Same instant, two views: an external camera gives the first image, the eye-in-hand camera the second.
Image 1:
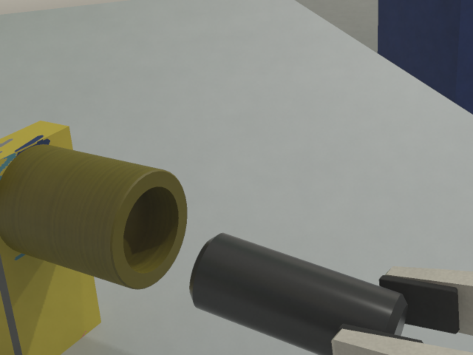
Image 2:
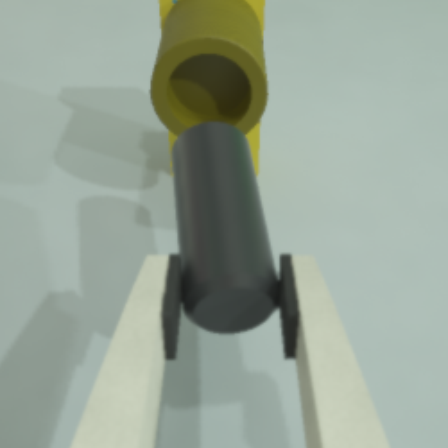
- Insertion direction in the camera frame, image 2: [-0.01, -0.62, 0.78]
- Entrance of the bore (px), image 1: x=152, y=230
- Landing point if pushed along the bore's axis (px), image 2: x=211, y=120
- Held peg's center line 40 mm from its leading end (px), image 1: x=350, y=320

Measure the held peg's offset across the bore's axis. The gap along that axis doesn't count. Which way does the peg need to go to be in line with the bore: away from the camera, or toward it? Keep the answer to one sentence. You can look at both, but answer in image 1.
It needs to go toward the camera.
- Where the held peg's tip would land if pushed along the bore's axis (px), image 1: x=156, y=254
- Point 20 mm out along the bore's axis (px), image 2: x=207, y=130
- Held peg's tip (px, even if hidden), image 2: x=210, y=148
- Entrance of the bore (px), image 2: x=209, y=94

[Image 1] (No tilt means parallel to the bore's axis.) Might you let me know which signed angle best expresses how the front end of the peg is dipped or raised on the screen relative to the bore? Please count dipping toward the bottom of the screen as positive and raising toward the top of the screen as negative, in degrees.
-3.8°

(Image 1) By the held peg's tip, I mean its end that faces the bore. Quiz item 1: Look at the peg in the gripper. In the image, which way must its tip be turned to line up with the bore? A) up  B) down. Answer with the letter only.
B
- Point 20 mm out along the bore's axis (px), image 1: x=214, y=246
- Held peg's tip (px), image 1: x=204, y=268

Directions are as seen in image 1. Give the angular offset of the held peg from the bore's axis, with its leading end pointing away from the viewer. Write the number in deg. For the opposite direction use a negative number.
-11.0

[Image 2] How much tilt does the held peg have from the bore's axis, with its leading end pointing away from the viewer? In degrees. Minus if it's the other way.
-9.2

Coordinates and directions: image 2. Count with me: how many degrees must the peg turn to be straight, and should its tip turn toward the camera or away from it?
9.2 degrees, away from the camera.
